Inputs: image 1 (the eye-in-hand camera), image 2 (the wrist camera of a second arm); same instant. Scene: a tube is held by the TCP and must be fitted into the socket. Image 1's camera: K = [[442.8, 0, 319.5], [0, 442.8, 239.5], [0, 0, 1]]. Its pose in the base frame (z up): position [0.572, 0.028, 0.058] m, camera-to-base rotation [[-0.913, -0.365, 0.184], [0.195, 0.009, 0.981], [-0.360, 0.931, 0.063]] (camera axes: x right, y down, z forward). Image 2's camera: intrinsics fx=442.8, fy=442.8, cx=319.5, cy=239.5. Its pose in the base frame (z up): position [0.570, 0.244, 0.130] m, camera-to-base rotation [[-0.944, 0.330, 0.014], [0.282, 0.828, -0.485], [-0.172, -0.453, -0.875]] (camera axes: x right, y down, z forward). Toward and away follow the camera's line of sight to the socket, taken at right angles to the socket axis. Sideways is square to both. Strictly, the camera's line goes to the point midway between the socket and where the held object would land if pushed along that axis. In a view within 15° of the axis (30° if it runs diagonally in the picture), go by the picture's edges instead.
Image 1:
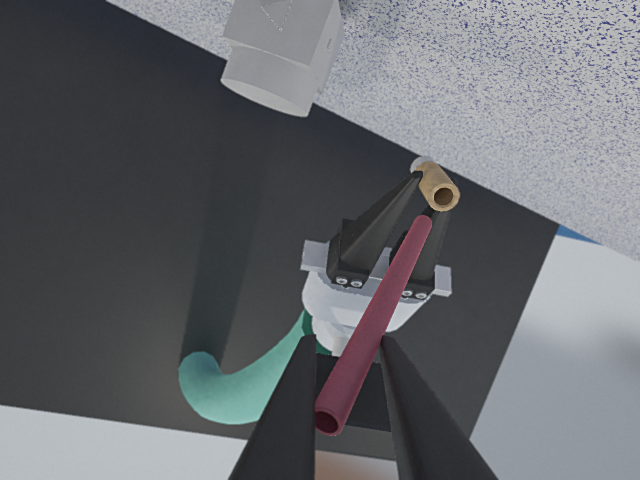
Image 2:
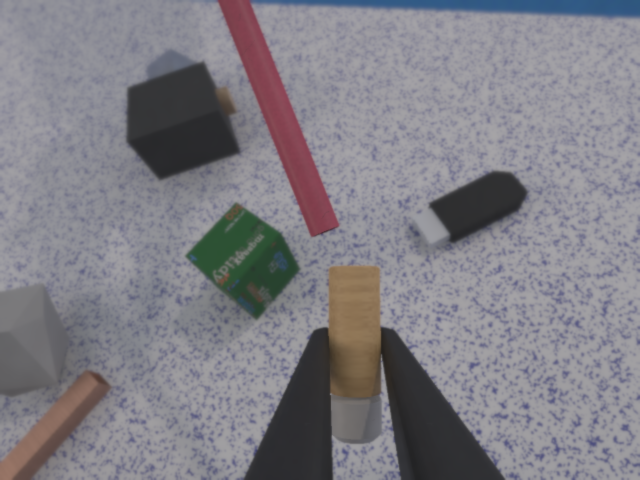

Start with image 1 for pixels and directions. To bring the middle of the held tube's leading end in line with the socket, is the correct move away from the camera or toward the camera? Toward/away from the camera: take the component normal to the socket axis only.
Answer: toward
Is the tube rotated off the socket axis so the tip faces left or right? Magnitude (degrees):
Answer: right, 17°
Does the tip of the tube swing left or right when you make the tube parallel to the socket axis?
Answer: left
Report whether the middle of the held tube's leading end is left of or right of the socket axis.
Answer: left
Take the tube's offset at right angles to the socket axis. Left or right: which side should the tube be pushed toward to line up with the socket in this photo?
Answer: right
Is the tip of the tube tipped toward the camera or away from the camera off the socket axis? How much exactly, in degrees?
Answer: away, 14°
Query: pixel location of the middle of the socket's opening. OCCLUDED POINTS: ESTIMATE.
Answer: [443, 197]
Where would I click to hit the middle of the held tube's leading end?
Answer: [423, 223]
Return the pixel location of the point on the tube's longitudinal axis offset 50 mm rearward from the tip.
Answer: [391, 288]
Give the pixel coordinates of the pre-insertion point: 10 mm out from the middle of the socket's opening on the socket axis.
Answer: [450, 207]
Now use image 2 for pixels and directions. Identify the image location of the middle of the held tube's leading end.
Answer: [325, 231]
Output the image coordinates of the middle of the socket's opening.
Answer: [354, 266]
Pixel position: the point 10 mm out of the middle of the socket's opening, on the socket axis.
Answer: [353, 224]
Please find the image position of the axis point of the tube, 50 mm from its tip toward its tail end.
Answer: [240, 18]
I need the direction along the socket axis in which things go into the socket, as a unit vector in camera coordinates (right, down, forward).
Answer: [0.00, 0.99, -0.11]
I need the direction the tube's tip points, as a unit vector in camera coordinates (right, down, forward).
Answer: [0.37, 0.93, -0.05]
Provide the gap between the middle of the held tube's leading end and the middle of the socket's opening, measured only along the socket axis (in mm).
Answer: 7 mm
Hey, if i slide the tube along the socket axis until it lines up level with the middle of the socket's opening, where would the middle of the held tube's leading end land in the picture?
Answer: [325, 264]
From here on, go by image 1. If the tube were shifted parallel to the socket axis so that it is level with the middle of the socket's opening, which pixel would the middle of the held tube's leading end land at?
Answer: [419, 216]
